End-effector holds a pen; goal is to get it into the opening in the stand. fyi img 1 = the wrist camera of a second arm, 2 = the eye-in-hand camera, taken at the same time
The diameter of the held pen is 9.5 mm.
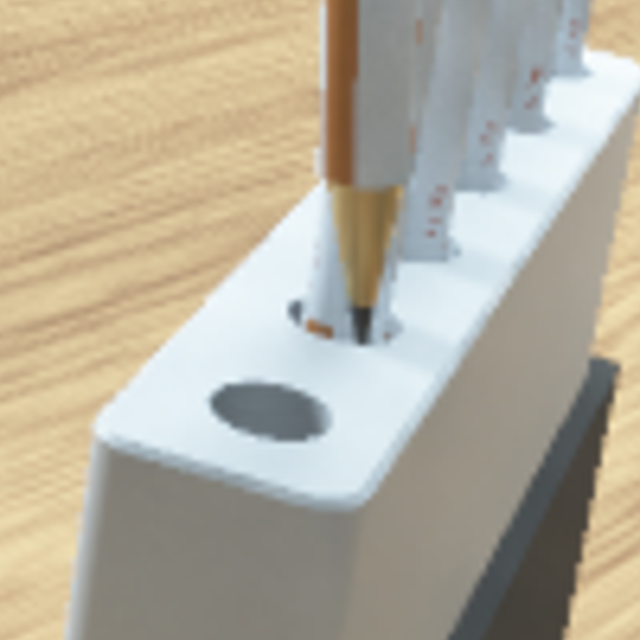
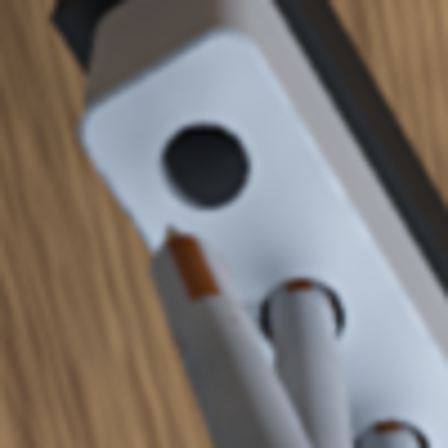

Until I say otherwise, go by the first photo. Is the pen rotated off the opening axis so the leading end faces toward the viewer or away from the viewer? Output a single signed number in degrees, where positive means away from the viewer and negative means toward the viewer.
-4
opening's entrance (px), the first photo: (271, 410)
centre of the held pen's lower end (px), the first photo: (361, 343)
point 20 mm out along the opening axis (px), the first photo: (300, 230)
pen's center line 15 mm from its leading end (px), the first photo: (364, 200)
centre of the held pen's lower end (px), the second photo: (169, 228)
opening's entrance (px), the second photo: (205, 167)
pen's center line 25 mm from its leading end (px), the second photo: (193, 286)
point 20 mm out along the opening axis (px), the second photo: (204, 215)
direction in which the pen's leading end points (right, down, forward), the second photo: [-0.21, -0.48, 0.85]
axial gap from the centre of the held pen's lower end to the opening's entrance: 8.8 mm
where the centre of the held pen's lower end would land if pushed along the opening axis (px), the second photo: (170, 207)
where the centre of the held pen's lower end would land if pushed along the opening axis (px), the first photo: (347, 421)

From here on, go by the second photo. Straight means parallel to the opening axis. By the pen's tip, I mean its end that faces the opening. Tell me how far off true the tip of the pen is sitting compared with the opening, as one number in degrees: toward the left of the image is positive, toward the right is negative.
8°

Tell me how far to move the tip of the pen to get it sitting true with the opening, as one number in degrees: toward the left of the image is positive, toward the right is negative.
-8°
